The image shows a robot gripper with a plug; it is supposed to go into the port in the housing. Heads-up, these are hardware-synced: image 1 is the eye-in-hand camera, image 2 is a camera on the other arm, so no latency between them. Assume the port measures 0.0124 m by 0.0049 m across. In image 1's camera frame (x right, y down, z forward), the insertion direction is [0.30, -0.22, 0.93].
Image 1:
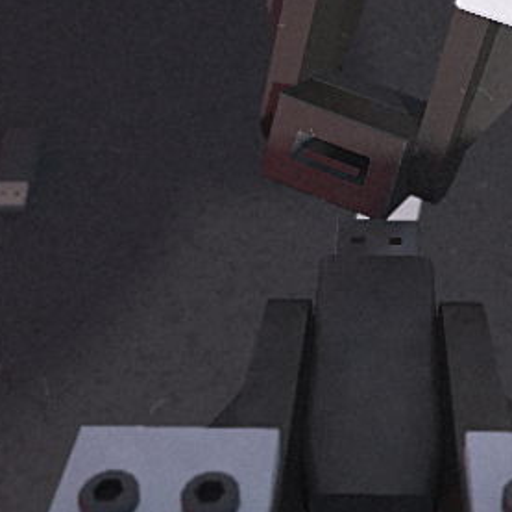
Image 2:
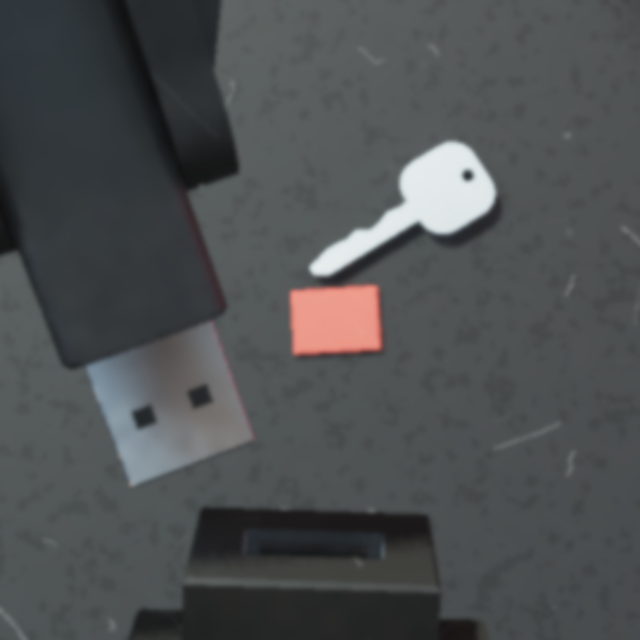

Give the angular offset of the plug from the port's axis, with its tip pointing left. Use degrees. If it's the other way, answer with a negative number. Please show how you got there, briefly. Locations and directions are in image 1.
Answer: Tip at x=377, y=230
30 mm back along its center line: x=374, y=372
If it were straight, that would be at x=295, y=312
The difference has a component of 70.8 px right
At about 7.89 px/mm, that's 70.8 / 7.89 = 9.0 mm
Its rear end leans asin(9.0 / 30) = 17° that way, so its tip points left
Answer: 17
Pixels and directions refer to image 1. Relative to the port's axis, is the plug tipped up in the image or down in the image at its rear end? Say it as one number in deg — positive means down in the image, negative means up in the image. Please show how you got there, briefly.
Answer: Tip at x=377, y=230
30 mm back along its center line: x=374, y=372
If it were straight, that would be at x=295, y=312
The difference has a component of 58.6 px down in the image
At about 7.73 px/mm, that's 58.6 / 7.73 = 7.6 mm
Its rear end leans asin(7.6 / 30) = 15° that way, so its tip points up in the image
Answer: 15
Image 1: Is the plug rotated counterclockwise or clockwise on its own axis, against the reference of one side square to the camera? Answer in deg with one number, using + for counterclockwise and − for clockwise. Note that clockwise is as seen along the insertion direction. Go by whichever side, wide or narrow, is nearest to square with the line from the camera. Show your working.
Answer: Across its tip, its midline runs from x=336, y=230 to x=417, y=231
Square to the camera, that would run from x=336, y=230 to x=417, y=231
So it's rolled about 0°
Answer: 0
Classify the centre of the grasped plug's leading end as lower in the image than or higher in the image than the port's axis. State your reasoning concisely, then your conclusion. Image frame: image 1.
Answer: Tip at x=377, y=230, port at x=330, y=158
Gap along the axis ≈ 4.9 mm
Pushed straight in, it lands at x=387, y=220
Its miss has a component of 56.7 px down in the image
Scale that way ≈ 6.27 px/mm
Offset = 56.7 / 6.27 = 9.0 mm
Answer: Lower
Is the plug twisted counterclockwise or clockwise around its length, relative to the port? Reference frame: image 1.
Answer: Counterclockwise
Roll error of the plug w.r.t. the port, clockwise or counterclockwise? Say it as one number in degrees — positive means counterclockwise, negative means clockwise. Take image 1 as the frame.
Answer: 12
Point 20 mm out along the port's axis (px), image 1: x=275, y=196
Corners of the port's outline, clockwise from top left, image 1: x=297, y=130, x=370, y=158, x=362, y=187, x=290, y=158
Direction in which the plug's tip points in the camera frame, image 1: [-0.01, -0.47, 0.88]
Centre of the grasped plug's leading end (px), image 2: x=192, y=460
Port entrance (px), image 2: x=313, y=543
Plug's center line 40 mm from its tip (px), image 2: x=35, y=37
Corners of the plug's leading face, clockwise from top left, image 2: x=130, y=479, x=250, y=433, x=256, y=441, x=130, y=489
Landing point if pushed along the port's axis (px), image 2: x=192, y=508
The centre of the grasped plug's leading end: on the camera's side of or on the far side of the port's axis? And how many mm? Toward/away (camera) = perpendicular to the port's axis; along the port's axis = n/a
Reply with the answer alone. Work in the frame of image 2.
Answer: Far side, 6.7 mm
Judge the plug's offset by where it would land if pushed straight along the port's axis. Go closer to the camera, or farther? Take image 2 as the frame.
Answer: Closer.
